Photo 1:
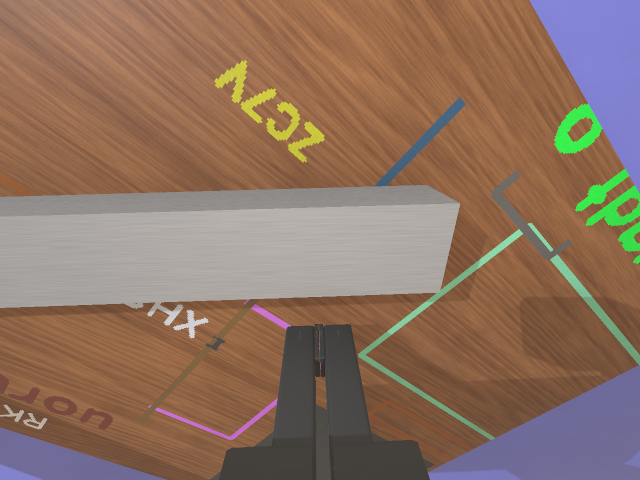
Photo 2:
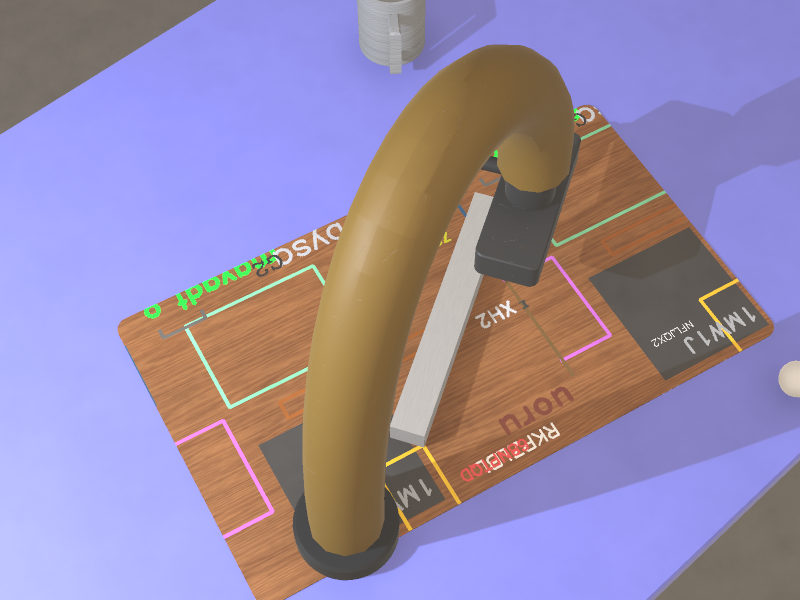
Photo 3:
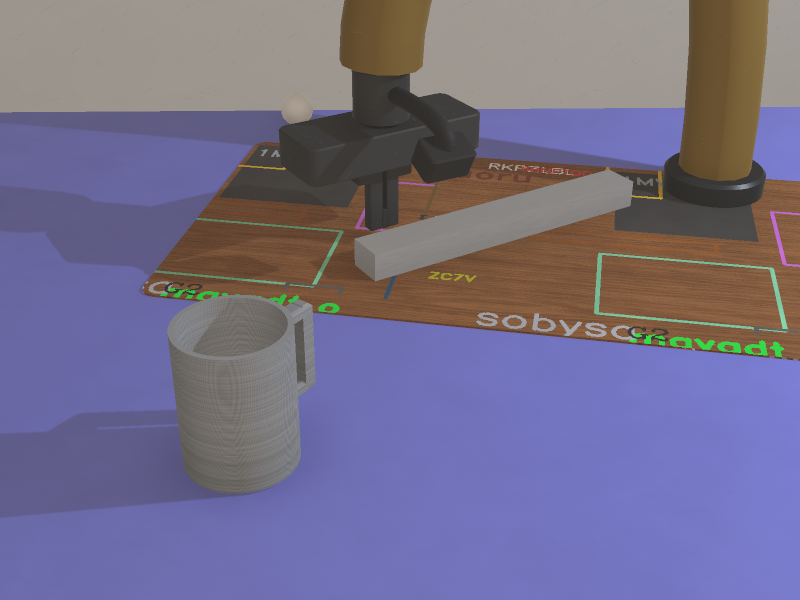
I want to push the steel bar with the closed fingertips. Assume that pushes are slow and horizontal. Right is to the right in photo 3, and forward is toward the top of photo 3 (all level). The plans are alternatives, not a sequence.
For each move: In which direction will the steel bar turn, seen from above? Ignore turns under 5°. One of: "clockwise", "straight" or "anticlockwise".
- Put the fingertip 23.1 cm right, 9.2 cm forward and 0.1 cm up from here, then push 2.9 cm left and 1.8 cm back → straight
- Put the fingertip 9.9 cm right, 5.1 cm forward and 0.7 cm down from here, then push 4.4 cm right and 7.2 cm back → clockwise
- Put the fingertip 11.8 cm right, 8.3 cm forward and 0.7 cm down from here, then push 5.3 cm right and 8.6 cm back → clockwise
